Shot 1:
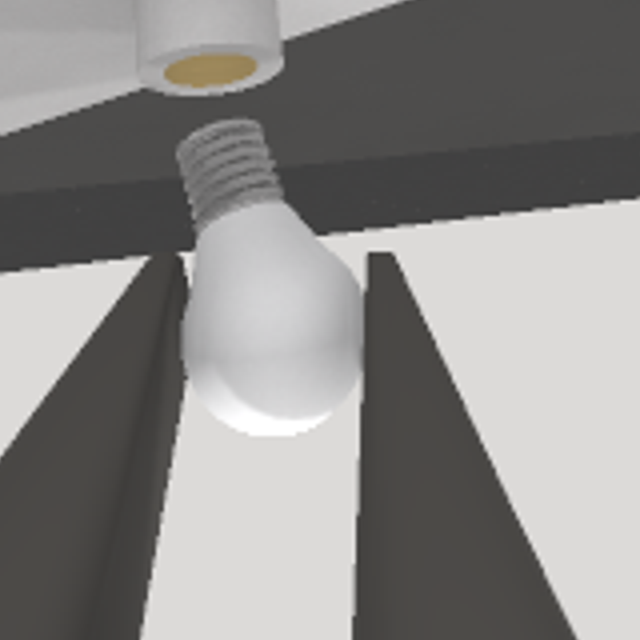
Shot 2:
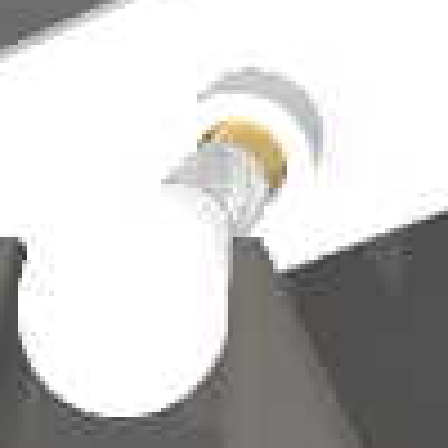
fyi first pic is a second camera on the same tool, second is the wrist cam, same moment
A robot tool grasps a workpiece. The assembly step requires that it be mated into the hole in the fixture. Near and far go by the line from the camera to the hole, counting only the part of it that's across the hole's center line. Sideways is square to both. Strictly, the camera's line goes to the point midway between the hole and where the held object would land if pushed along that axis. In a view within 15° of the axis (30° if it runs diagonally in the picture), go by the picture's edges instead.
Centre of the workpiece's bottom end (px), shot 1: (218, 139)
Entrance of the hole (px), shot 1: (211, 70)
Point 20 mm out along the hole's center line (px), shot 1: (222, 220)
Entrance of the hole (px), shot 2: (240, 164)
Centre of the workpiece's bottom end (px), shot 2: (225, 183)
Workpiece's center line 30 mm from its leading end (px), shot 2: (106, 322)
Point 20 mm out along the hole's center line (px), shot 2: (208, 230)
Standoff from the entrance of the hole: 9.2 mm
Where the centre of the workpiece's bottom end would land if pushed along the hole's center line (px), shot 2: (239, 155)
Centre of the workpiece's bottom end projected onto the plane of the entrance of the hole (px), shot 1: (213, 73)
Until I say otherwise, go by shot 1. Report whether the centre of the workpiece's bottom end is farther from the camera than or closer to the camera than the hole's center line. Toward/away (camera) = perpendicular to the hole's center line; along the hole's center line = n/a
Farther
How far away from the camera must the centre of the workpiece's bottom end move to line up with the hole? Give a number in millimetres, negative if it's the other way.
-1.1
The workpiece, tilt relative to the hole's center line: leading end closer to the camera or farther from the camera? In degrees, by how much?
Farther, 7 degrees
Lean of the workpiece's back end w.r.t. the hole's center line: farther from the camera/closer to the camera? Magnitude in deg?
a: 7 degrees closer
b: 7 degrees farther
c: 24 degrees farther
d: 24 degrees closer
a
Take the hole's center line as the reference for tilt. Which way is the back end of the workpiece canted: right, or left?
It's canted right.
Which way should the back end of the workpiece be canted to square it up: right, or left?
It should be canted left.
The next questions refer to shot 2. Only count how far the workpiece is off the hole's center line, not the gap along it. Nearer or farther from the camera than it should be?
nearer
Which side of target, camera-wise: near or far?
Near.
